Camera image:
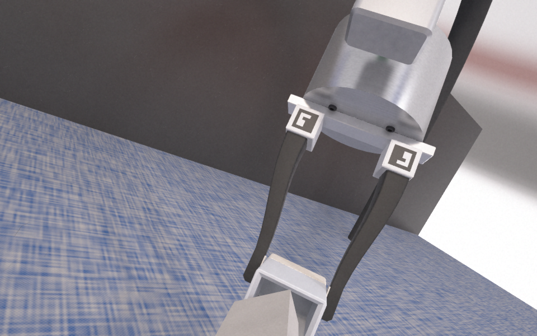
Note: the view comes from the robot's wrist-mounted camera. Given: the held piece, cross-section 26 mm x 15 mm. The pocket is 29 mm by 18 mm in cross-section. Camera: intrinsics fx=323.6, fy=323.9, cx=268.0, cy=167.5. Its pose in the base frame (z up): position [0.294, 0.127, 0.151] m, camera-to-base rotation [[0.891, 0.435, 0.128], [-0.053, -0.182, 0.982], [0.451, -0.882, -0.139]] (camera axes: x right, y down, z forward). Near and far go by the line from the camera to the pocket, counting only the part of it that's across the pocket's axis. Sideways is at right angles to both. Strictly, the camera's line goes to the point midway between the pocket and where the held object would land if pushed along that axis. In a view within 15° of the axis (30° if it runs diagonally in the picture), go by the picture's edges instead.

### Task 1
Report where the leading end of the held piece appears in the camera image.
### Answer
(266, 312)

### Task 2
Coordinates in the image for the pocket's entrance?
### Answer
(281, 309)

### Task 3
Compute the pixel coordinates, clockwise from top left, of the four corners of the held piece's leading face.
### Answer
(234, 301), (290, 289), (298, 323), (241, 335)

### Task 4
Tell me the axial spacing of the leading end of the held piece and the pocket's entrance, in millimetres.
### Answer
6.6 mm

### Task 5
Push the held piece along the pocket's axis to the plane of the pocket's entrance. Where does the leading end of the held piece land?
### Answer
(268, 307)

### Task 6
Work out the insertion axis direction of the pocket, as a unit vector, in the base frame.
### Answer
[0.31, 0.94, -0.14]

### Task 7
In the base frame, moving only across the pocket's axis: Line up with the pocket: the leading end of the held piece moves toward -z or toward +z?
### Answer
+z

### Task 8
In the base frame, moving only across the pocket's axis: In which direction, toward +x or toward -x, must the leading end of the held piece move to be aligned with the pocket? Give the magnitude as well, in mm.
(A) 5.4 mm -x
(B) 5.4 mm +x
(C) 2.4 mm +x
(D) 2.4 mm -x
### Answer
B

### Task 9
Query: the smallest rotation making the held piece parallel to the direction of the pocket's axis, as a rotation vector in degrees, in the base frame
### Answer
[0, -1, -5]

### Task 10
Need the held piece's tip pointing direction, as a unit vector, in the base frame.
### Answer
[0.24, 0.96, -0.15]

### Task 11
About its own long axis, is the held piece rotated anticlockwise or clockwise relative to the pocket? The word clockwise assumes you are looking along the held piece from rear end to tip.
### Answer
anticlockwise

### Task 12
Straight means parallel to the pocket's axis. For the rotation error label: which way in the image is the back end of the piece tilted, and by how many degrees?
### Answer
Right, 5°

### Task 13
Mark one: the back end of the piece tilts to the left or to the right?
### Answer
right

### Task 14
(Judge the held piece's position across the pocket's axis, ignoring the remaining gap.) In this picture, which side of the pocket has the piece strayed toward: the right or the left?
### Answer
It has strayed toward the left.

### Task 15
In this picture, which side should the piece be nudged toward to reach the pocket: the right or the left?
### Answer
It should be nudged toward the right.
